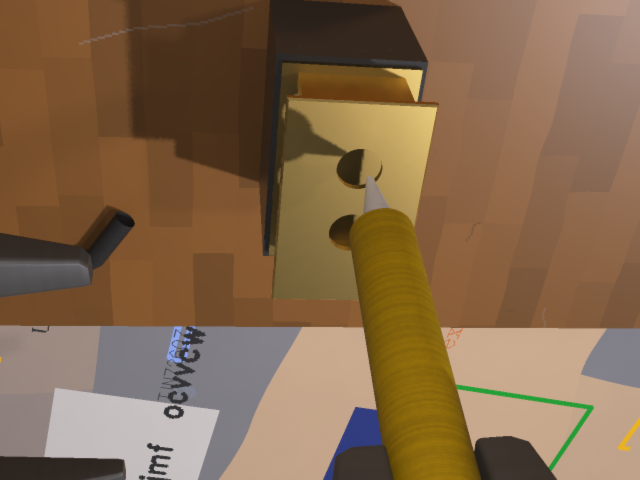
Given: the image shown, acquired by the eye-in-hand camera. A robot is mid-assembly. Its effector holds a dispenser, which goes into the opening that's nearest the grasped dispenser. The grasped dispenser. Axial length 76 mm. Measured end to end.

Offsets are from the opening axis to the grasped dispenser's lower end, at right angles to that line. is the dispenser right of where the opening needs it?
yes
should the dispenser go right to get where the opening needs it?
no
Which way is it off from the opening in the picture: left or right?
Right
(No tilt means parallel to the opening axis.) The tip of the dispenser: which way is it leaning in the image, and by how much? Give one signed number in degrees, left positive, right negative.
-2°
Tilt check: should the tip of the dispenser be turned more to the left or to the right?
left
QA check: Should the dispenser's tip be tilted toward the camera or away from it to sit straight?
The tip should be tilted 2° away from the camera.
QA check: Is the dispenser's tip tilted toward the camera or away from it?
The tip is tilted 2° toward the camera.
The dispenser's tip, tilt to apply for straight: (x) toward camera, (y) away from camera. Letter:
y
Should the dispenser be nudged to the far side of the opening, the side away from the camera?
Yes
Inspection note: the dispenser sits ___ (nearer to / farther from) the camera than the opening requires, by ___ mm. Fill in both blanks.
Nearer to, 1 mm
